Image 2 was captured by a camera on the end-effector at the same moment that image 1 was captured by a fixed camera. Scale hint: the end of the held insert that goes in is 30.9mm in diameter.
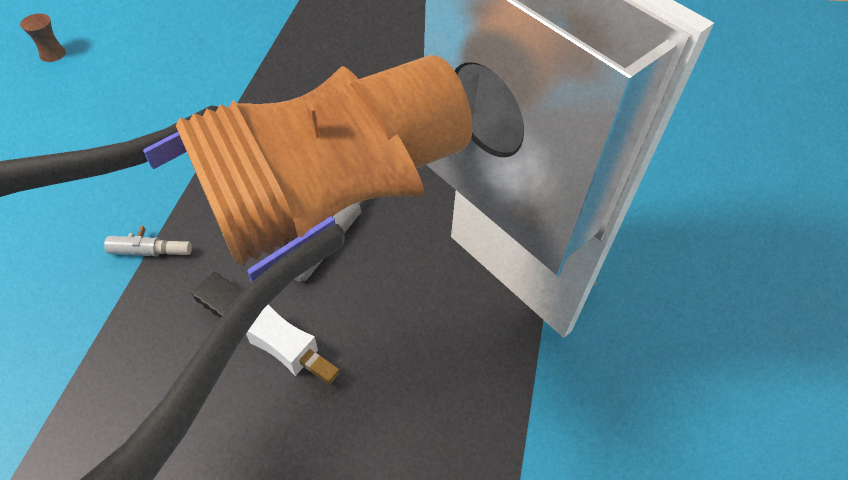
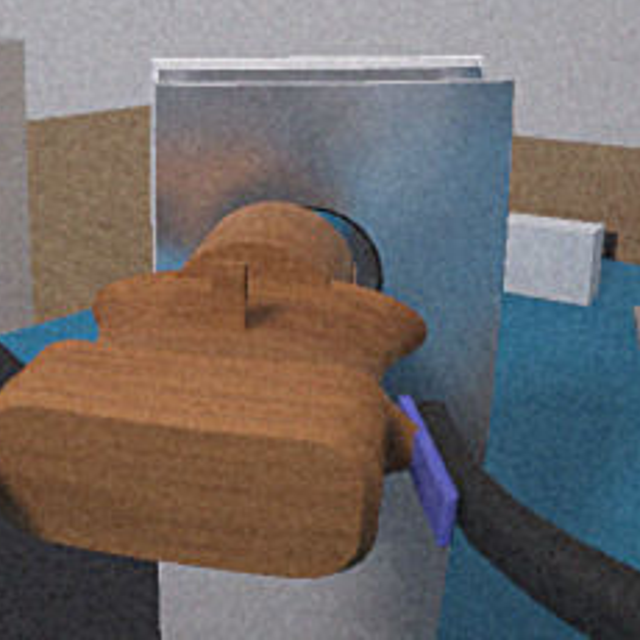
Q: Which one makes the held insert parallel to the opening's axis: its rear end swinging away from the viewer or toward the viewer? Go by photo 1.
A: Toward
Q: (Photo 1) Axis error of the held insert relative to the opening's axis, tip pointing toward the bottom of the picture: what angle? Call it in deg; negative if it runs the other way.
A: 10
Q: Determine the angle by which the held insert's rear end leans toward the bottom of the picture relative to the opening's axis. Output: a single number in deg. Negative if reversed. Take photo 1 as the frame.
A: -10
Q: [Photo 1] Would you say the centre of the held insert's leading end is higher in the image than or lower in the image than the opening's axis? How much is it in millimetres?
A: 8.5 mm higher
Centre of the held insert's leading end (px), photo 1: (448, 102)
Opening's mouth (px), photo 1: (485, 111)
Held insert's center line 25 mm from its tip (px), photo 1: (376, 129)
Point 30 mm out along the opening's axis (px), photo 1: (415, 155)
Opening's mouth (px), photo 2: (303, 284)
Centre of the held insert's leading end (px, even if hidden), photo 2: (277, 275)
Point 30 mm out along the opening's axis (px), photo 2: (320, 340)
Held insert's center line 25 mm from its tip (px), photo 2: (252, 325)
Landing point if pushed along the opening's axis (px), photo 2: (272, 258)
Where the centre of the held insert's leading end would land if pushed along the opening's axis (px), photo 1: (473, 87)
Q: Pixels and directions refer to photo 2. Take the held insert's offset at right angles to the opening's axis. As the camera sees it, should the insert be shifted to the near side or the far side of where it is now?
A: the far side
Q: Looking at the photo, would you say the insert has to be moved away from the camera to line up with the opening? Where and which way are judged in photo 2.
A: Yes
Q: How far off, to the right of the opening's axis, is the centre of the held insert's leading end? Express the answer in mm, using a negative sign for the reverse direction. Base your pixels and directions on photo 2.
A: -4.6
